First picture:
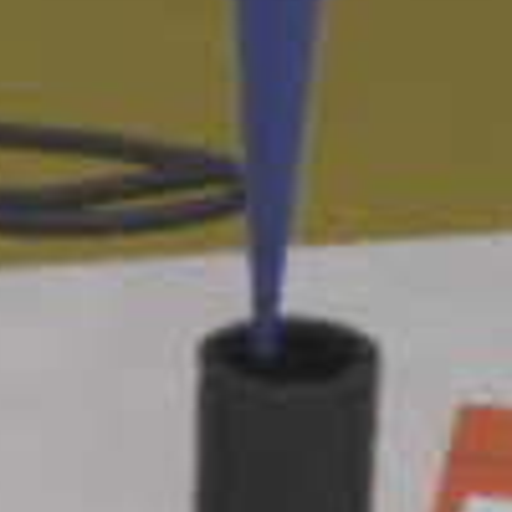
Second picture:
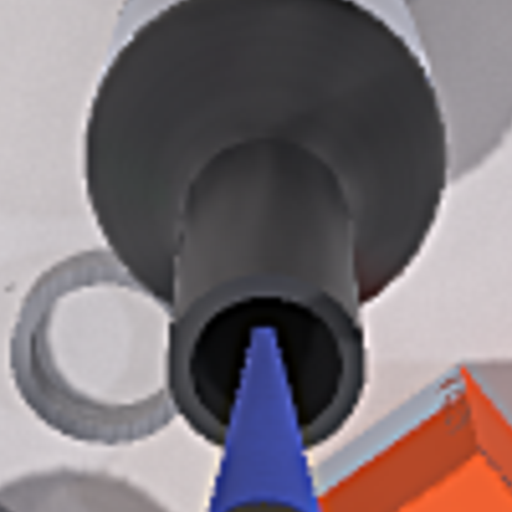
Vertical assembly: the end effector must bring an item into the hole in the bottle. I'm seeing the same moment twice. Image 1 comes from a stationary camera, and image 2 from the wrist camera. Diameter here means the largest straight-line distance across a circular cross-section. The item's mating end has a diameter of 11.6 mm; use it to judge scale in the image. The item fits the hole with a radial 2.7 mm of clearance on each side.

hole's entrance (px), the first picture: (289, 354)
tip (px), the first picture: (264, 352)
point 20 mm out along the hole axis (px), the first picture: (295, 199)
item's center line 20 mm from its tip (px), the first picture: (269, 196)
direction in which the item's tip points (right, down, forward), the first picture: [0.04, 0.84, 0.54]
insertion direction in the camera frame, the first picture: [0.04, 0.84, 0.54]
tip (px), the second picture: (263, 336)
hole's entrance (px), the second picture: (266, 367)
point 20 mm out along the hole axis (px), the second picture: (266, 439)
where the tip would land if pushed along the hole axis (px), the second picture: (263, 331)
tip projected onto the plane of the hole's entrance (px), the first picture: (263, 365)
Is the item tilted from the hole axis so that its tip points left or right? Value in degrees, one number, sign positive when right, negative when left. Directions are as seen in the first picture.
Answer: 0
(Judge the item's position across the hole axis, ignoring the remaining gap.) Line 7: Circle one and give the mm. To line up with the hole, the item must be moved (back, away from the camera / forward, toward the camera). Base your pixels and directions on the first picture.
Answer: Back, away from the camera, 3.2 mm
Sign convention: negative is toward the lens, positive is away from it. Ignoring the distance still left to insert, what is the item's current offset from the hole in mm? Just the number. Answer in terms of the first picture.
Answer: -3.2
